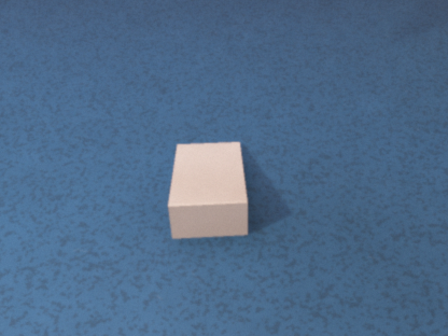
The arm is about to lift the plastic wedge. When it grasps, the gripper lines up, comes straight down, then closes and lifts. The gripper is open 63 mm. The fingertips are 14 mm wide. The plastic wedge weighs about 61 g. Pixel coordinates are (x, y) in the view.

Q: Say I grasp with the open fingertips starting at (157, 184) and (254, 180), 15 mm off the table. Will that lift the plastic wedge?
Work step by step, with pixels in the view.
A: Way in: clear.
The fingers overlap it by 5 mm from their tips.
Width at the pads: 46 mm
Once gripped, the pads press on it head-on.
Weight: about 61 g
Center of mass: (208, 189), 0 mm horizontally from the middle of where it's gripped
The pads can hold that.
Answer: Yes
